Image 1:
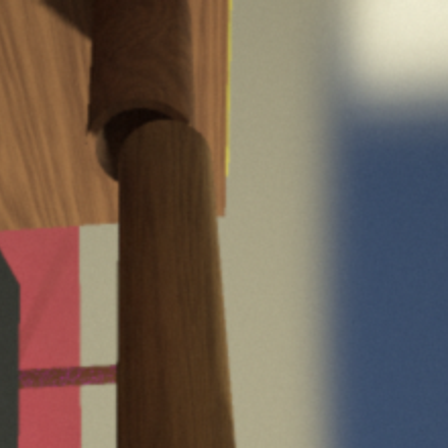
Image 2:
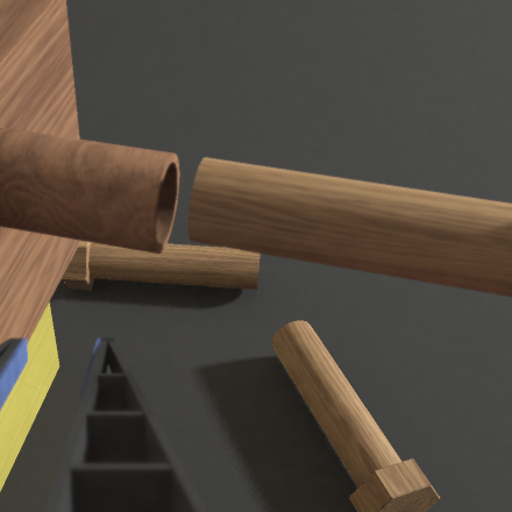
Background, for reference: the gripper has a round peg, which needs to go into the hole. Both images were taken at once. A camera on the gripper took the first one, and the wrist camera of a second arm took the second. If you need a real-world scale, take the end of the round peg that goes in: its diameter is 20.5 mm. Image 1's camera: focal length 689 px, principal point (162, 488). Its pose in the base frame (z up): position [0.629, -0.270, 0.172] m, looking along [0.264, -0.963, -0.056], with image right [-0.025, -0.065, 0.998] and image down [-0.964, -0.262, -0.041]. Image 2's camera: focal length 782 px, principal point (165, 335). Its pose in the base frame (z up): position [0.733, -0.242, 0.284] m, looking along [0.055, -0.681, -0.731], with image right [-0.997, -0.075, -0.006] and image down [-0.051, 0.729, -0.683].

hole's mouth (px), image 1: (141, 150)
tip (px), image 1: (165, 163)
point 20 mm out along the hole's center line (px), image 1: (141, 214)
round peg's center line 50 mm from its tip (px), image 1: (171, 344)
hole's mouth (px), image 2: (167, 204)
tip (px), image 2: (198, 199)
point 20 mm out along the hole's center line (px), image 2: (244, 216)
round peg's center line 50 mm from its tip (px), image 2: (408, 233)
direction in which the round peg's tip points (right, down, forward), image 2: [-0.96, -0.19, 0.20]
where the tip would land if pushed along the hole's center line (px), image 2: (163, 194)
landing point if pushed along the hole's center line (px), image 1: (164, 135)

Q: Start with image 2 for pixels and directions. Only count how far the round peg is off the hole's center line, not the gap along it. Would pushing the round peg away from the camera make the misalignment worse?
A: No

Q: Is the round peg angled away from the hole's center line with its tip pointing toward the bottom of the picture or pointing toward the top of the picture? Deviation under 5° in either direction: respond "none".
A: none

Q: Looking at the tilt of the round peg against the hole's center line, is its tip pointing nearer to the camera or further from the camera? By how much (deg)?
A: further, 1.4°

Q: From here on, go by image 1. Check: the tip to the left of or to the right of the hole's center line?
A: right

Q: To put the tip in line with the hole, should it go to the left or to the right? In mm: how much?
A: left, 5.2 mm

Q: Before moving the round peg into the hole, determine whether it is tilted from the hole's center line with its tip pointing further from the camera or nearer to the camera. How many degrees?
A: further, 1.3°
